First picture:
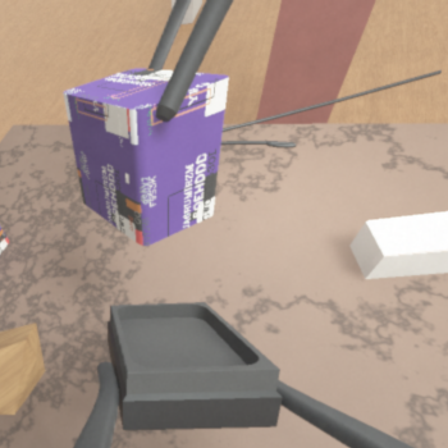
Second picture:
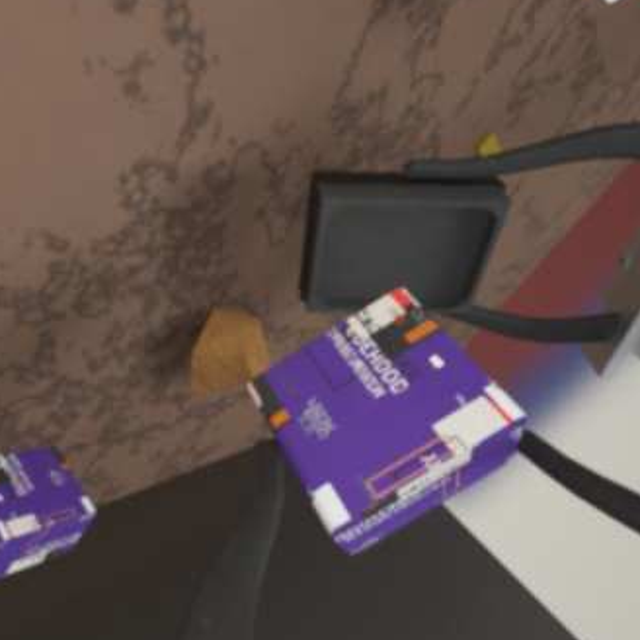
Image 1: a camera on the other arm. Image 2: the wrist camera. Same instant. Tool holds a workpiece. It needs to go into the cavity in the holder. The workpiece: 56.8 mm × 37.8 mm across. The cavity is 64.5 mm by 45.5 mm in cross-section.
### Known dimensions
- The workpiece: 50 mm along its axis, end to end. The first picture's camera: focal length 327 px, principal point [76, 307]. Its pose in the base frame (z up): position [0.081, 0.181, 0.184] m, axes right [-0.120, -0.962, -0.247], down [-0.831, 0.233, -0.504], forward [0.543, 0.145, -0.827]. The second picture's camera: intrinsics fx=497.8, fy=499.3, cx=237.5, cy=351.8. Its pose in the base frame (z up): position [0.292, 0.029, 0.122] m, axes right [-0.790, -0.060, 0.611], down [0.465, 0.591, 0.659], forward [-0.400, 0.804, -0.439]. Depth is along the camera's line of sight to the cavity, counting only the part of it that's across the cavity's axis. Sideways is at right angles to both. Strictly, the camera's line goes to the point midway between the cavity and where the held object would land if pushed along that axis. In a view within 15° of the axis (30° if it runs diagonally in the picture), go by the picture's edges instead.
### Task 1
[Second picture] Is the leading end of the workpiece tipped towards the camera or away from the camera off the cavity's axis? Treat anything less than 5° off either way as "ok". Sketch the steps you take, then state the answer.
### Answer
If it were straight, the workpiece would be seen about 43° from end-on
It's seen about 61° from end-on
Its rear end leans 61 - 43 = 18° away from the camera, so its leading end points towards the camera
So: towards
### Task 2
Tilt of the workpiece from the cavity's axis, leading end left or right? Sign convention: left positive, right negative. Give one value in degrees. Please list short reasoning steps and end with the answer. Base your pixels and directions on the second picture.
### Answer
Leading end at [335, 363]
30 mm back along its center line: [387, 435]
If it were straight, that would be at [350, 433]
The difference has a component of 32.3 px right
At about 3.48 px/mm, that's 32.3 / 3.48 = 9.3 mm
Its rear end leans asin(9.3 / 30) = 18° that way, so its leading end points left
So: 18
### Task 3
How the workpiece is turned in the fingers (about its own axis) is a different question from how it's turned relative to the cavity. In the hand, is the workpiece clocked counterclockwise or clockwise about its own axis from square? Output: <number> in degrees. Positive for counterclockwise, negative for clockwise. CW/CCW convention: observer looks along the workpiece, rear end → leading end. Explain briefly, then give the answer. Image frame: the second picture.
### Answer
Across its leading end, its midline runs from [262, 408] to [409, 318]
Square in the fingers, that would run from [258, 393] to [406, 335]
So it's rolled about 19° counterclockwise
So: 19
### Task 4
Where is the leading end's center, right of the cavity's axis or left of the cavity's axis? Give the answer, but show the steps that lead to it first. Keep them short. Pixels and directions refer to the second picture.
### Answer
Leading end at [335, 363], cavity at [401, 261]
Gap along the axis ≈ 50.0 mm
Pushed straight in, it lands at [317, 281]
Its miss has a component of 86.2 px left
Scale that way ≈ 2.58 px/mm
Offset = 86.2 / 2.58 = 33.4 mm
So: left
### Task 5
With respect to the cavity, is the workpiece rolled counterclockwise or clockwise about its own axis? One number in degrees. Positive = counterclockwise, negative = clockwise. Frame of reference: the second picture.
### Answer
25
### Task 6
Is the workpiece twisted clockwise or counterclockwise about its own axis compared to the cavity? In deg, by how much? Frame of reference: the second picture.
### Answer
counterclockwise, 25°
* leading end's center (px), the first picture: [142, 207]
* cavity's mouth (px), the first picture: [175, 329]
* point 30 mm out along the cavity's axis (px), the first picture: [179, 261]
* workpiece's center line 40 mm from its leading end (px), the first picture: [137, 113]
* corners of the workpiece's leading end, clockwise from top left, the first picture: [80, 201], [140, 176], [217, 213], [143, 248]
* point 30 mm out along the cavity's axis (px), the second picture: [422, 305]
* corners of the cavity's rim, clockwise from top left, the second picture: [328, 205], [503, 208], [464, 309], [313, 307]
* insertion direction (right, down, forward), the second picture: [0.00, -0.65, 0.76]
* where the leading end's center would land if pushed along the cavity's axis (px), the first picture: [139, 305]
